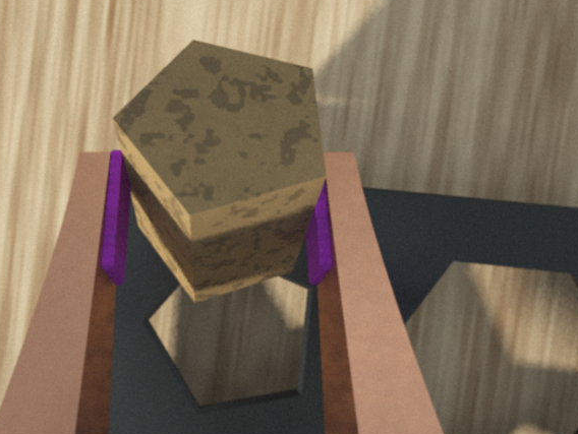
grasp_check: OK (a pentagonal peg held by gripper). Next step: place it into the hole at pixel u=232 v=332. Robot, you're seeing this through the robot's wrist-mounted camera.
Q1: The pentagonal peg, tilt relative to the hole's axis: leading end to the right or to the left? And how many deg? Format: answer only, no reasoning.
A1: left, 6 deg
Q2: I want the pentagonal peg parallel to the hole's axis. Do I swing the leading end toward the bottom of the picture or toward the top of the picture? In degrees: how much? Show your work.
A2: Leading end at (221, 226)
30 mm back along its center line: (225, 152)
If it were straight, that would be at (204, 248)
The difference has a component of 93.7 px toward the top of the picture
At about 5.7 px/mm, that's 93.7 / 5.7 = 16.4 mm
Its rear end leans asin(16.4 / 30) = 33° that way, so its leading end points toward the bottom of the picture
=> up, 33 deg
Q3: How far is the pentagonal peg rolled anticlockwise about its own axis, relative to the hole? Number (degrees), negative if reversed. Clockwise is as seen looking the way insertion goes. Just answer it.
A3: 7
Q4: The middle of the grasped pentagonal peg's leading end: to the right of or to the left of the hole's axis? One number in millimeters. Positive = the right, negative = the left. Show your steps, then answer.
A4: Leading end at (221, 226), hole at (232, 332)
Gap along the axis ≈ 9.1 mm
Pushed straight in, it lands at (225, 221)
Its miss has a component of 7.2 px to the left
Scale that way ≈ 4.11 px/mm
Offset = 7.2 / 4.11 = 1.8 mm
=> -1.8
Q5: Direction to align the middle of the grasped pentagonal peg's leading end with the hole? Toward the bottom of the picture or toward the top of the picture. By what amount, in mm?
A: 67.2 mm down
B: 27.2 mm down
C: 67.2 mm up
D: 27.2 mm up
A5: B
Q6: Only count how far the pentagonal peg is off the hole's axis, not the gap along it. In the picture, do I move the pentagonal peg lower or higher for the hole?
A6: Move it lower in the picture.
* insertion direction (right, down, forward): [0.10, -0.03, 0.99]
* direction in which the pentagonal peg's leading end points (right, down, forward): [-0.01, 0.52, 0.85]
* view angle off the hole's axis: 18 deg
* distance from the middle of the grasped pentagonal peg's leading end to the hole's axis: 27.3 mm
